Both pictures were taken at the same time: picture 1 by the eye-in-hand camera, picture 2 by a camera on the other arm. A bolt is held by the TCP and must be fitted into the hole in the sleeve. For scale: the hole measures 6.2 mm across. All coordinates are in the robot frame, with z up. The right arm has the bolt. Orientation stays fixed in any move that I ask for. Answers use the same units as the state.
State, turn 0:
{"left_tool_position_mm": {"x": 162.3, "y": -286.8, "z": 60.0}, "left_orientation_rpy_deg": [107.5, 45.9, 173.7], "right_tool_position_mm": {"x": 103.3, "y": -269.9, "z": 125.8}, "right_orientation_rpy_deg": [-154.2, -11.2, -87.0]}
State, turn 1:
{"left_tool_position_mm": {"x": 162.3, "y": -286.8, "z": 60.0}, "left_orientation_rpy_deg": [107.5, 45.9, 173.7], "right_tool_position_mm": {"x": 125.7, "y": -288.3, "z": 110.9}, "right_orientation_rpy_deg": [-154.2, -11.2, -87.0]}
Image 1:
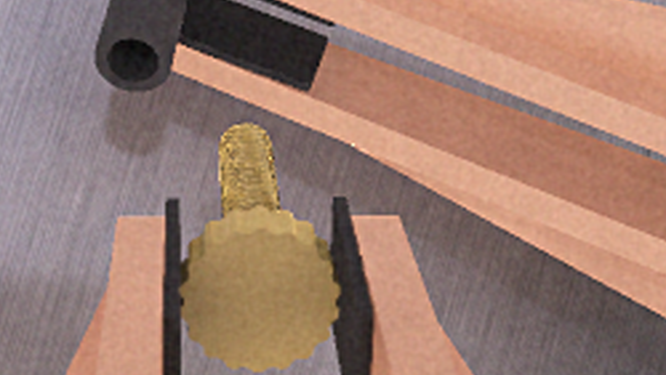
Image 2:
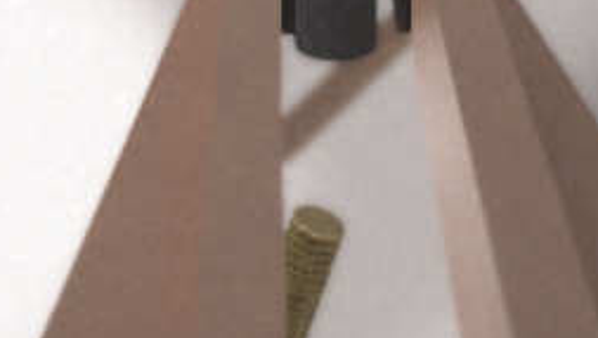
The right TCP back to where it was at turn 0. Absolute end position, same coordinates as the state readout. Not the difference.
{"x": 103.3, "y": -269.9, "z": 125.8}
